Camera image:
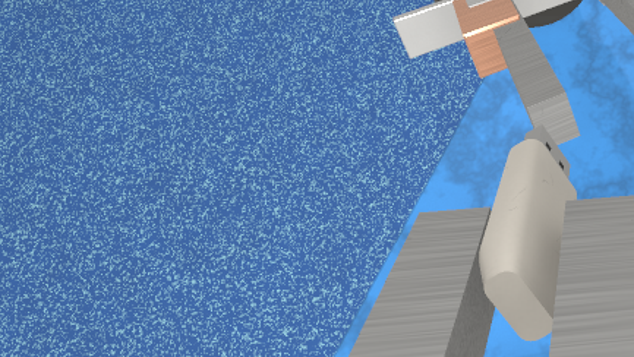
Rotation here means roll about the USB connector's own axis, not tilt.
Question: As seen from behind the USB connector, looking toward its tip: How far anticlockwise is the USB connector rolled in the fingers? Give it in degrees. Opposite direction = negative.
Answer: 27
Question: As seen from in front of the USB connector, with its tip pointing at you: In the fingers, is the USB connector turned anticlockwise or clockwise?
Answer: clockwise
